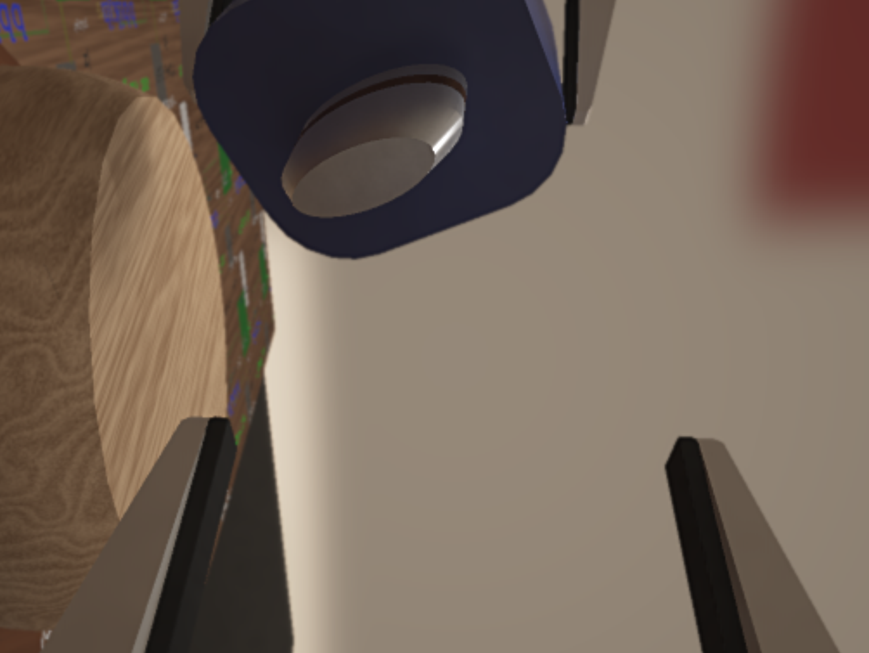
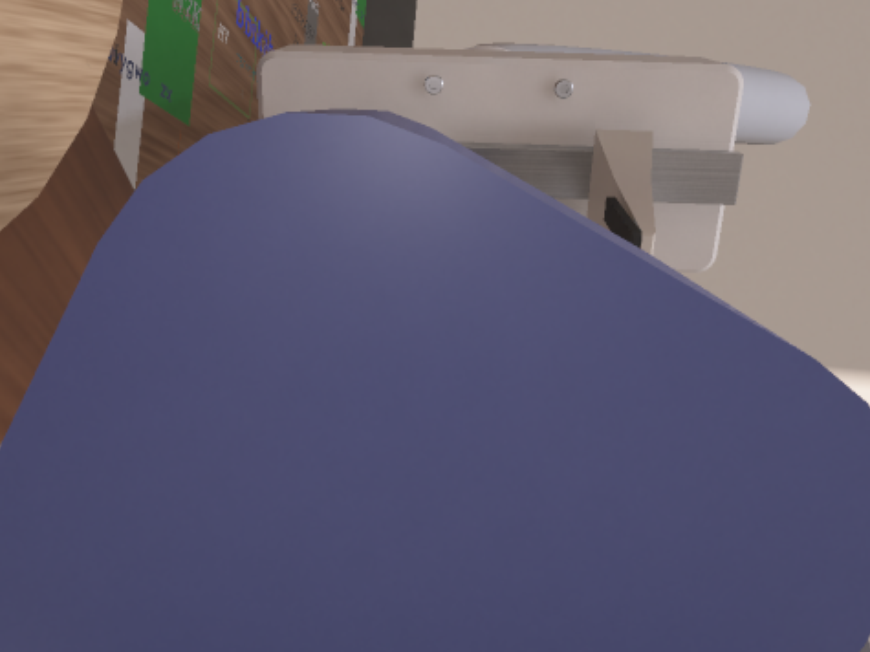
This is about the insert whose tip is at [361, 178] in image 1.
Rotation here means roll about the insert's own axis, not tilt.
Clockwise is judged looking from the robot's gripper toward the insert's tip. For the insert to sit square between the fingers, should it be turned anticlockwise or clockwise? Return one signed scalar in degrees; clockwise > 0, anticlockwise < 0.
-27
